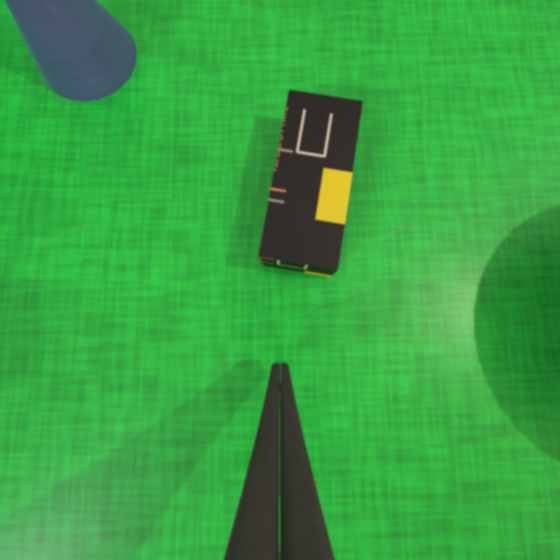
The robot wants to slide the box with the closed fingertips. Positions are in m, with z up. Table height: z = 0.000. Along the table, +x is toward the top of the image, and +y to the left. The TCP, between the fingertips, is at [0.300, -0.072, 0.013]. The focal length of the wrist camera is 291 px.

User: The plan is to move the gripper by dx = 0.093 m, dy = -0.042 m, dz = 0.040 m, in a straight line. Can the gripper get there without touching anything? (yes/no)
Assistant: yes

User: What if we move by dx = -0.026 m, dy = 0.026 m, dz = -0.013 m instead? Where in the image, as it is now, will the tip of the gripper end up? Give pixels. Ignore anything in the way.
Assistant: [223, 422]

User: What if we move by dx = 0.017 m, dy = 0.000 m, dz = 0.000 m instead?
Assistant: [280, 328]

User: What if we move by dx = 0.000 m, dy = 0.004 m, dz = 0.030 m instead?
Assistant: [268, 384]
